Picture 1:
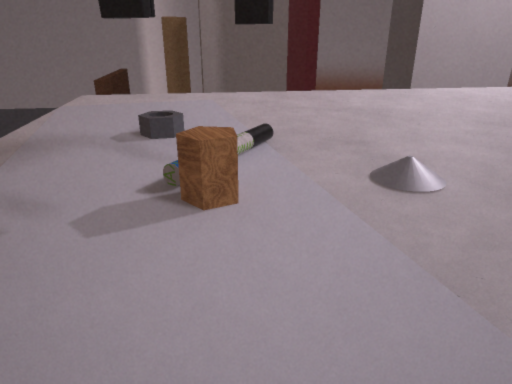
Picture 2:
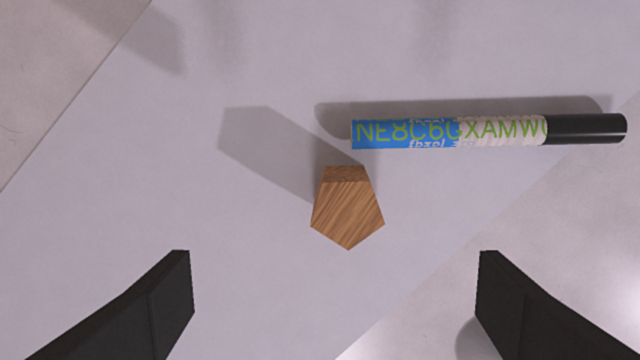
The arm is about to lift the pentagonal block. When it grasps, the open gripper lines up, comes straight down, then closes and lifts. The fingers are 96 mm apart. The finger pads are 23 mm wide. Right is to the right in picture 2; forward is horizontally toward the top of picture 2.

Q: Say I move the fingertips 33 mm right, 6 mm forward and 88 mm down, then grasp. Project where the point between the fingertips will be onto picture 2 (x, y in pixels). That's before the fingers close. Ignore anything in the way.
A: [393, 196]

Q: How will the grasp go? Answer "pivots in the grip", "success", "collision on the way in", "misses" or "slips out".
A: success

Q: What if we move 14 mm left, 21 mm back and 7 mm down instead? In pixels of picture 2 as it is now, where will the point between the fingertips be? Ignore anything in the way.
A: [293, 325]

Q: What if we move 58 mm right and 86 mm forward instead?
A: [538, 10]
